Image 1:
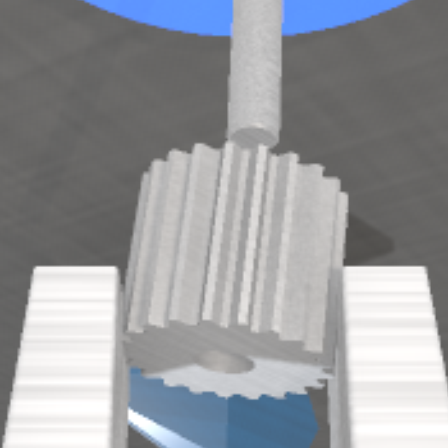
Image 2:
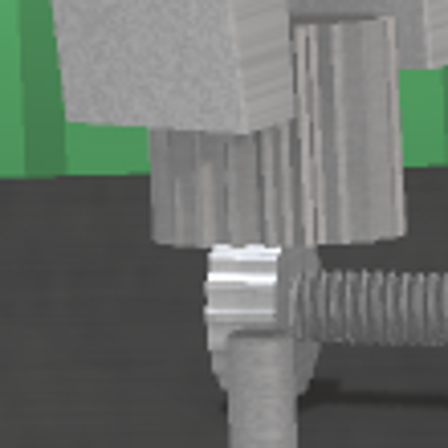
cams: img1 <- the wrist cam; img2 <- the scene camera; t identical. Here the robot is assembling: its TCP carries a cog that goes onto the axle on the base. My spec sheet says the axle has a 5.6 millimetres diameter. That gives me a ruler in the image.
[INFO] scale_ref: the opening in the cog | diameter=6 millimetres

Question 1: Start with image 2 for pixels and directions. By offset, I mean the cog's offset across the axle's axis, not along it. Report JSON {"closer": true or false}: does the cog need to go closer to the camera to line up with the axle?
{"closer": false}
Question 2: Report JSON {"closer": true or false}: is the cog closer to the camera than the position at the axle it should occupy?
{"closer": true}
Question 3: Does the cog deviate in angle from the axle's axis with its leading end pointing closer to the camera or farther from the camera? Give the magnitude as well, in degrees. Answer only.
closer, 5 degrees
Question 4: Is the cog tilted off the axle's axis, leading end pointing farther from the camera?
no
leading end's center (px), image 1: (244, 195)
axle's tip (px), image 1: (253, 140)
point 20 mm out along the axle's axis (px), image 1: (246, 308)
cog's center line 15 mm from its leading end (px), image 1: (227, 331)
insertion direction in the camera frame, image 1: [0.04, -0.89, 0.46]
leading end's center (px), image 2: (279, 237)
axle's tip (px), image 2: (258, 332)
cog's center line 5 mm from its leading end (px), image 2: (276, 177)
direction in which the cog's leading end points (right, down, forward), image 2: [0.04, 1.00, -0.05]
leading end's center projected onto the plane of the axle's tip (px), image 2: (283, 333)
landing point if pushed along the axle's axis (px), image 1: (247, 128)
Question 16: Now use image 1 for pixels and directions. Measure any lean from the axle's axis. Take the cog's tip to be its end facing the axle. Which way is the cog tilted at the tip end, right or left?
Right
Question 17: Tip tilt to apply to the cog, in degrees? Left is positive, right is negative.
+4°
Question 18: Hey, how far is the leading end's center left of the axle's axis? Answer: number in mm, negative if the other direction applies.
0.7
